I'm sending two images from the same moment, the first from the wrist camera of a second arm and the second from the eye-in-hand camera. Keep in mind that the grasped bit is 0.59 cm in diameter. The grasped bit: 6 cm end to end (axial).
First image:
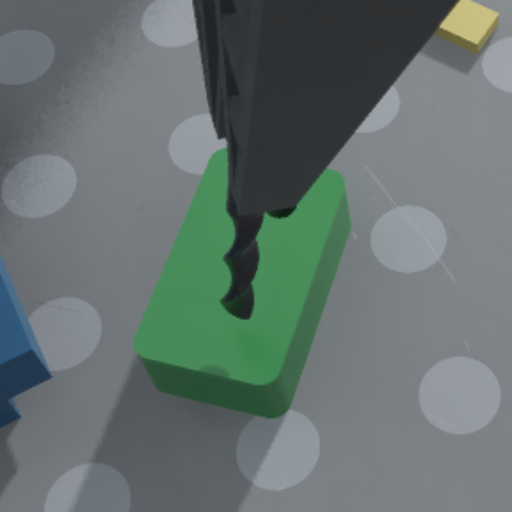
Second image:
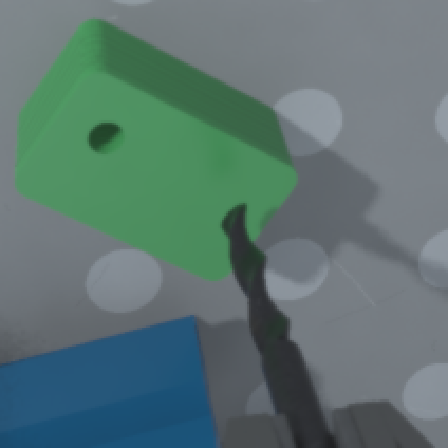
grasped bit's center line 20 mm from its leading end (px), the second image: (259, 293)
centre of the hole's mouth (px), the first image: (280, 204)
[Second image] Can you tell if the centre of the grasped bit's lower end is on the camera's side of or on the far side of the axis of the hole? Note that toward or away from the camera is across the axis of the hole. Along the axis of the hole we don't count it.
far side
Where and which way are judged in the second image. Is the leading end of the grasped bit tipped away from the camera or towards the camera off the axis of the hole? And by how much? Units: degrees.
11 deg away
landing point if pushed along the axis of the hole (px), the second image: (228, 191)
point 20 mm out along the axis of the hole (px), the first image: (266, 146)
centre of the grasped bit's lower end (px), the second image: (234, 216)
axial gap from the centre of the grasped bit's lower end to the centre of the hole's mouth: 5.9 mm
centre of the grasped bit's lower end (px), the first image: (236, 309)
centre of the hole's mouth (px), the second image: (106, 138)
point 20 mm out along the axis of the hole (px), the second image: (113, 228)
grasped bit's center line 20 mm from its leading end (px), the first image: (241, 250)
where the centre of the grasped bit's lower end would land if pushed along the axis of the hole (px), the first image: (241, 323)
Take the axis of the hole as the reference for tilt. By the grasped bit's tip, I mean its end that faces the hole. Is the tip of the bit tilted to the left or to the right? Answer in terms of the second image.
The tip is tilted to the left.
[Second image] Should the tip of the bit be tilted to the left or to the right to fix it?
The tip should be tilted to the right.
